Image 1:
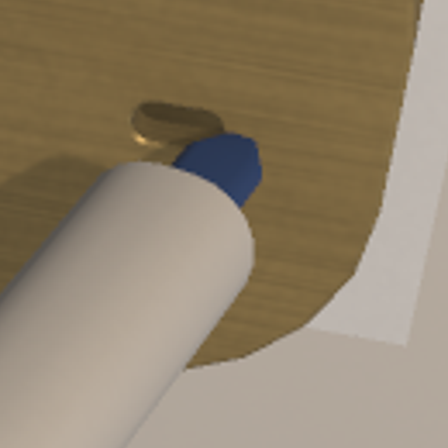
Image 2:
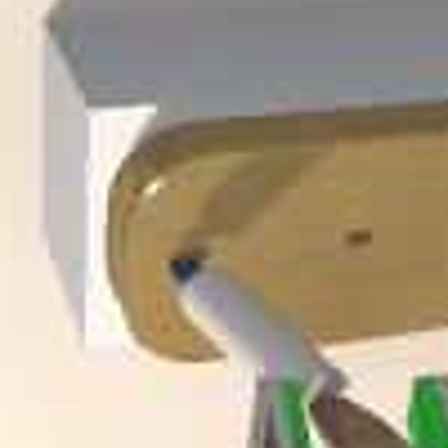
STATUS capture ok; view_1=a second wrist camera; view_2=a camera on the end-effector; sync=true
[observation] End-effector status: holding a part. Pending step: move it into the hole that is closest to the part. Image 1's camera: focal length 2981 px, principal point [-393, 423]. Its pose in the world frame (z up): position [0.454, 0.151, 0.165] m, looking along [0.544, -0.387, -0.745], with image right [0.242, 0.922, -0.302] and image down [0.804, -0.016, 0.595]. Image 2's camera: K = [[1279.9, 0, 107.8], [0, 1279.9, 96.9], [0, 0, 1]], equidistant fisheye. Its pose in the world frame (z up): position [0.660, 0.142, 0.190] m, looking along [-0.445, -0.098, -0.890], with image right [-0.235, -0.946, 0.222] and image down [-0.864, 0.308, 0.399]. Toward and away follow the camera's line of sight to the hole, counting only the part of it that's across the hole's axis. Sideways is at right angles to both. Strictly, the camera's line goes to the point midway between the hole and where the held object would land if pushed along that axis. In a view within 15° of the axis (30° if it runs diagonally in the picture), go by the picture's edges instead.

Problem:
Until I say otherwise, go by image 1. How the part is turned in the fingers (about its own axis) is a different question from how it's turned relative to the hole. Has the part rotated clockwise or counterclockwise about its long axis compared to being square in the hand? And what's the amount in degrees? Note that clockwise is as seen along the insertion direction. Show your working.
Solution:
Across its tip, its midline runs from [224, 136] to [256, 146]
Square in the fingers, that would run from [224, 136] to [256, 146]
So it's rolled about 0°
=> 0°

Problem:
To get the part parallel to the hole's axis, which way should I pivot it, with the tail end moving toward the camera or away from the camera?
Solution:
toward

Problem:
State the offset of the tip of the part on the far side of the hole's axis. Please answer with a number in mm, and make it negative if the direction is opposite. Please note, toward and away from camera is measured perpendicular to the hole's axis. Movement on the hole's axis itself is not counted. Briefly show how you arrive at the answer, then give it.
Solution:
Image 1: tip at [240, 141], hole at [176, 127]
Image 2: tip at [174, 259], hole at [196, 256]
Let g be the gap along the axis, d the offset away from image 1's camera, and s the offset to the right in image 1
s ≈ 3.7 mm
In image 1 it looks -0.2 mm out along the axis: 0.54 g + 0.84 d - 0.02 s = -0.2
In image 2 it looks -1.1 mm out along the axis: 0.58 g - 0.68 d - 0.45 s = -1.1
Solving: g = 0.5 mm, d = -0.4 mm
=> -0.4

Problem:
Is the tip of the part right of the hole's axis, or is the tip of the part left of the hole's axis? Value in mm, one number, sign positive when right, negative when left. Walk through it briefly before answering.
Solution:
Tip at [240, 141], hole at [176, 127]
Gap along the axis ≈ 0.4 mm
Pushed straight in, it lands at [241, 138]
Its miss has a component of 65.3 px right
Scale that way ≈ 17.7 px/mm
Offset = 65.3 / 17.7 = 3.7 mm
=> 3.7

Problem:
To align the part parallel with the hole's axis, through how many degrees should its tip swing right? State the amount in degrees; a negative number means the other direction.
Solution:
-13

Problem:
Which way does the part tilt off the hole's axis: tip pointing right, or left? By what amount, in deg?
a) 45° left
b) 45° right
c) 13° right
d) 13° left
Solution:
c
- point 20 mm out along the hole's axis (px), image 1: [115, 326]
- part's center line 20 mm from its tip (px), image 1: [99, 321]
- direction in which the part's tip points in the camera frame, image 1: [0.51, -0.54, 0.67]
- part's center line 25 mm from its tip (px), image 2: [255, 338]
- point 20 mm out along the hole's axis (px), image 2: [233, 322]
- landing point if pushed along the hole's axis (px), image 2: [174, 258]

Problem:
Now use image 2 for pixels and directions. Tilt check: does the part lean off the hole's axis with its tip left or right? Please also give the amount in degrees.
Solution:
left, 12°

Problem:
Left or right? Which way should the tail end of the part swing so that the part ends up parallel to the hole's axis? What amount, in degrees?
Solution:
left, 12°

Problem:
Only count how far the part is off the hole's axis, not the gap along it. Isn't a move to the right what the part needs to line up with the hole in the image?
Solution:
Yes
